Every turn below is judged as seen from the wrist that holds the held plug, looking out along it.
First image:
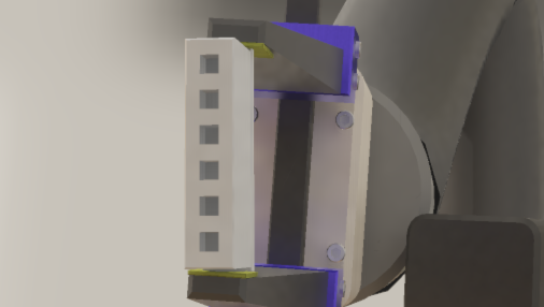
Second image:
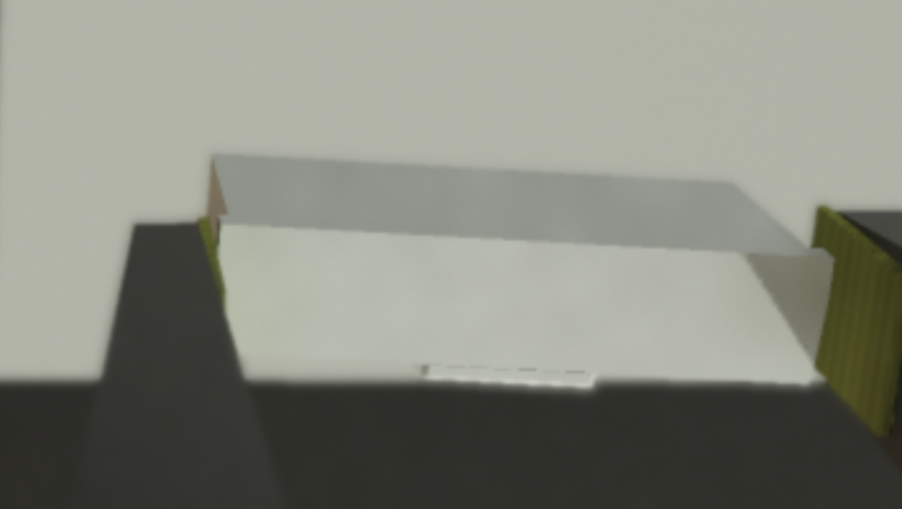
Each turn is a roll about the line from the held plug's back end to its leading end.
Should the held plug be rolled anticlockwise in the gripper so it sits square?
Yes
